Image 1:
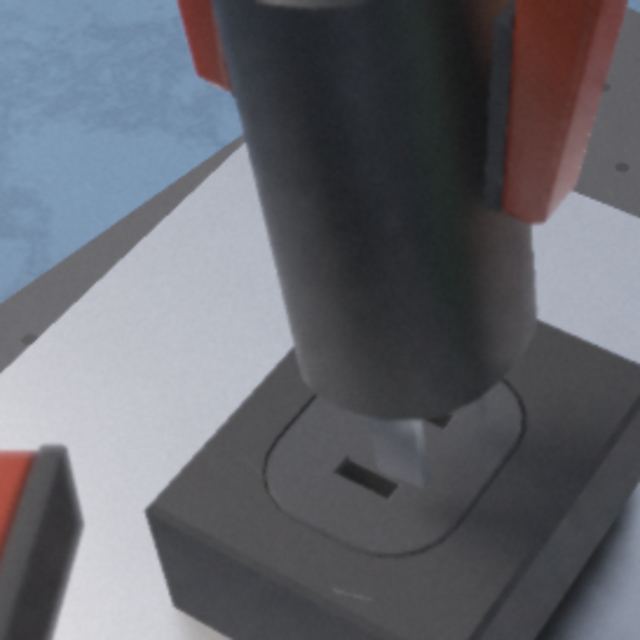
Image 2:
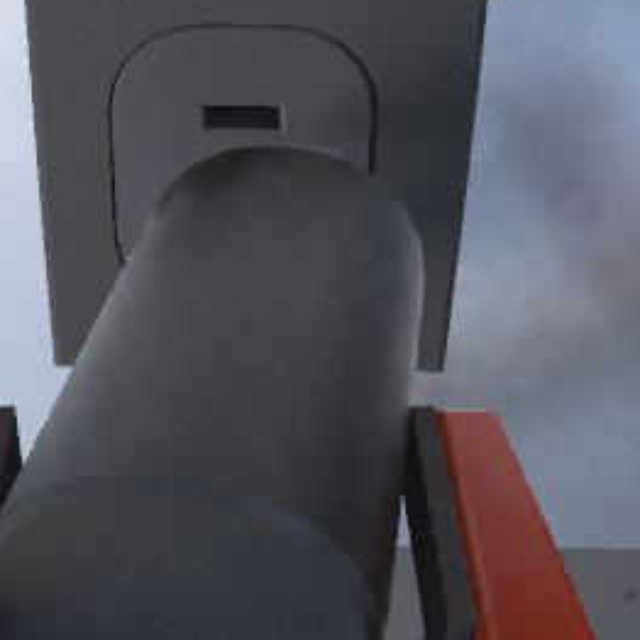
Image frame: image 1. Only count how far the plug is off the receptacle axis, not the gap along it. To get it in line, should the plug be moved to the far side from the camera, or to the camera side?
To the far side from the camera, 4.2 mm.

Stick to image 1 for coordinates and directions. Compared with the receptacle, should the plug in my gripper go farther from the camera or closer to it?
It should go farther from the camera.

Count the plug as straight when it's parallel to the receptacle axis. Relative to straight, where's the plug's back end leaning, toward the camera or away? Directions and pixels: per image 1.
It's leaning away from the camera.

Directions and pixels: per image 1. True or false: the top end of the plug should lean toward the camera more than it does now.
True

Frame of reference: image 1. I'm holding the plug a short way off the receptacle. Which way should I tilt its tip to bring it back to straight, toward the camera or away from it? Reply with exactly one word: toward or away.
away

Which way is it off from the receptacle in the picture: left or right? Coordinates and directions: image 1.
Right

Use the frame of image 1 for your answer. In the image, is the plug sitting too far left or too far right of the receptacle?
Right

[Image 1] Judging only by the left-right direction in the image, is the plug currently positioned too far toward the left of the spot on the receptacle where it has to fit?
No

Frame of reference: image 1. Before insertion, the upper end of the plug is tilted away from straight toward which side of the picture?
Left
